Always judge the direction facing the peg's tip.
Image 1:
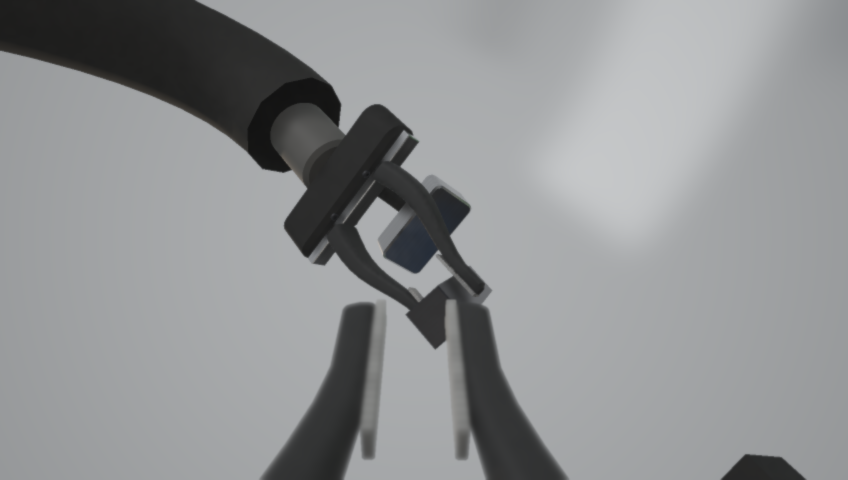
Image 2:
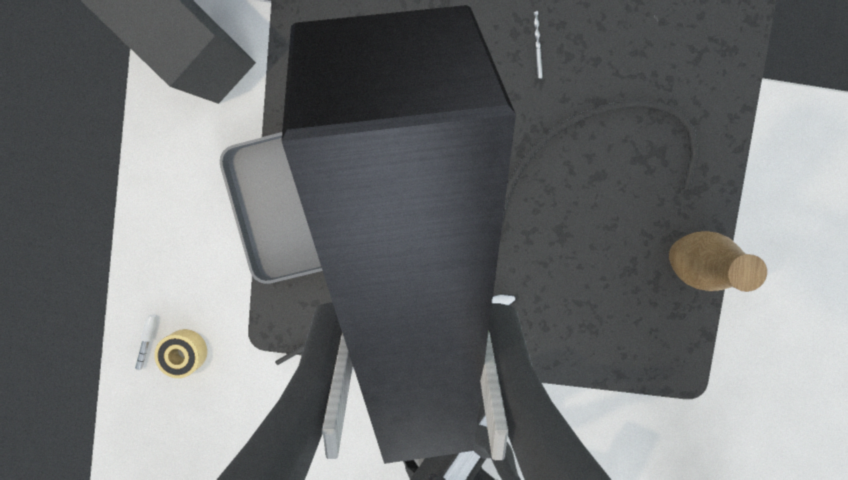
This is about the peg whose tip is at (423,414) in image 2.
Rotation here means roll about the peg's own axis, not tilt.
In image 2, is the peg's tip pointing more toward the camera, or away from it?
away
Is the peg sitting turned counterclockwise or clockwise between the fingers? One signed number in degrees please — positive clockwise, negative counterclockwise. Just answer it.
7
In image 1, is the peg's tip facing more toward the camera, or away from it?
toward
